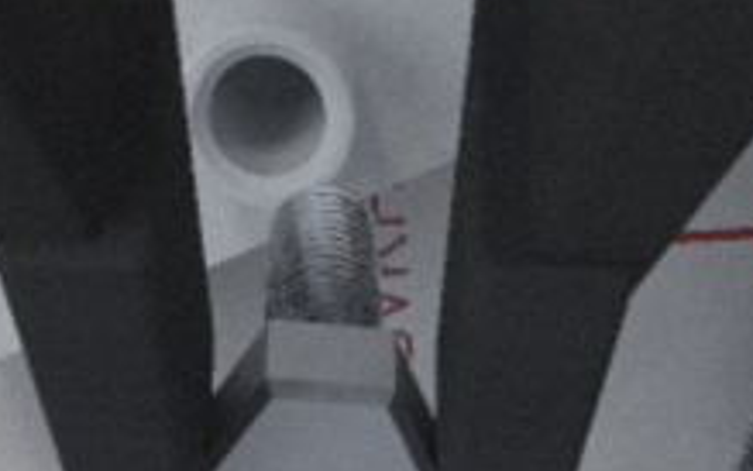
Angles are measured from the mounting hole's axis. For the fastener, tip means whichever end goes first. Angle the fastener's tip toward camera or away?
away

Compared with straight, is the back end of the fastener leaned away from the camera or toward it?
Away from the camera

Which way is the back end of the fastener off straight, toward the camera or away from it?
Away from the camera, by 3°.

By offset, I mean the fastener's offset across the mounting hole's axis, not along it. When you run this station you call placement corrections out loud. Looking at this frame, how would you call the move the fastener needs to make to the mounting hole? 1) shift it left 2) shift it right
1

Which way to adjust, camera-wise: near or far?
Near.
